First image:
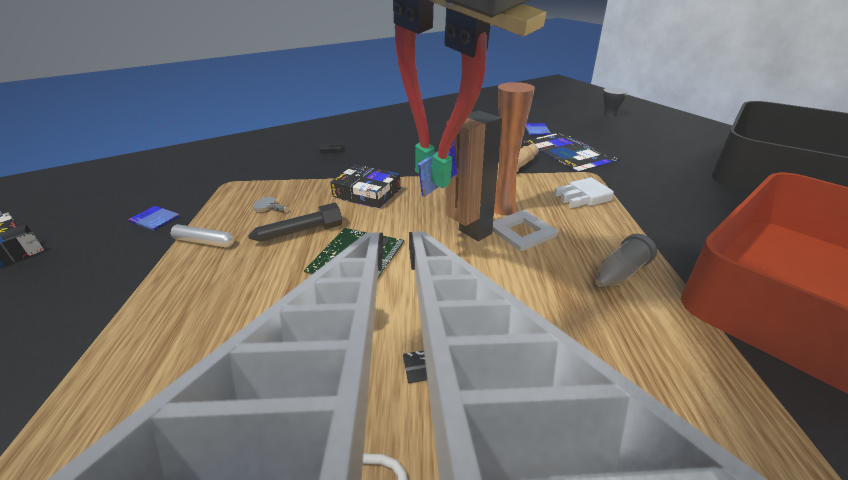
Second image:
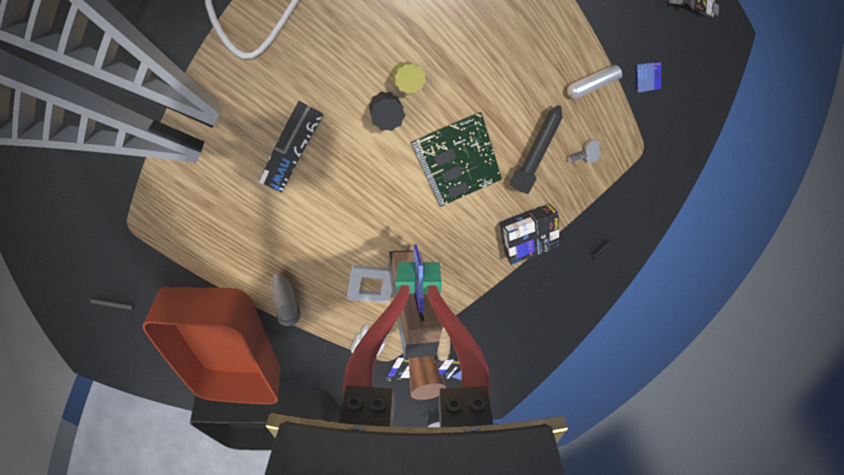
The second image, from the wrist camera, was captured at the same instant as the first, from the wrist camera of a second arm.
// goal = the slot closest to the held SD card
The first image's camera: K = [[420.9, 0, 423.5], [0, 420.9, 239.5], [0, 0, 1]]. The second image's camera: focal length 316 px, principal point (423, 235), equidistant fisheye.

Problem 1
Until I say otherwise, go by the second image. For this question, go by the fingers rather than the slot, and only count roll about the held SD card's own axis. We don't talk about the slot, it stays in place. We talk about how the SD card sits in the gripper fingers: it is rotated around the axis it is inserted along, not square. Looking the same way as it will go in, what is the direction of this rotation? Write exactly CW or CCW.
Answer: CCW
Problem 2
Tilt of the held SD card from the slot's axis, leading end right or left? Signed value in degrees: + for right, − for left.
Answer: +7
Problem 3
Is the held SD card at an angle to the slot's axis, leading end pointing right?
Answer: yes
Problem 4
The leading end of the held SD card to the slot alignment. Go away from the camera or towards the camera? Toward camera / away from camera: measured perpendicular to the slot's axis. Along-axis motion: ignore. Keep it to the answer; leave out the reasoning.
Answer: towards
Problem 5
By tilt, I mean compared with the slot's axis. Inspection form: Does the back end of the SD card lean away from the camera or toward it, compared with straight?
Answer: The back end leans 7° away from the camera.
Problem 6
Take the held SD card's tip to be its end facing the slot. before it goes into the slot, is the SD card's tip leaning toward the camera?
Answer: yes
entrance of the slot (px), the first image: (457, 152)
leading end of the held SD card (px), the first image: (455, 157)
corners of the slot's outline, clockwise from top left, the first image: (456, 133), (459, 135), (458, 170), (455, 169)
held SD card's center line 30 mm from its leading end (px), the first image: (423, 179)
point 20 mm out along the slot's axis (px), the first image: (434, 161)
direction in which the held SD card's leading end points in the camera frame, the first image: [0.69, -0.54, 0.49]
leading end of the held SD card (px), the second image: (418, 299)
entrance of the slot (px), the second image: (419, 305)
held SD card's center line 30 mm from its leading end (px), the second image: (417, 257)
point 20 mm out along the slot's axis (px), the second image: (422, 281)
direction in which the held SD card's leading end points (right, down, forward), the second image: [0.01, 0.89, 0.46]
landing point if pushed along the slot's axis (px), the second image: (418, 301)
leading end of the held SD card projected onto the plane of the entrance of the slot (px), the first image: (457, 156)
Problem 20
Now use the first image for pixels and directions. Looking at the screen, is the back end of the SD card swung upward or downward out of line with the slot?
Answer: downward
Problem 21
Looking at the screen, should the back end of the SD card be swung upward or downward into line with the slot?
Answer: upward
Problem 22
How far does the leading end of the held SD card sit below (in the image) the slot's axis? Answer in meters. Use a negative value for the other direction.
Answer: +0.002
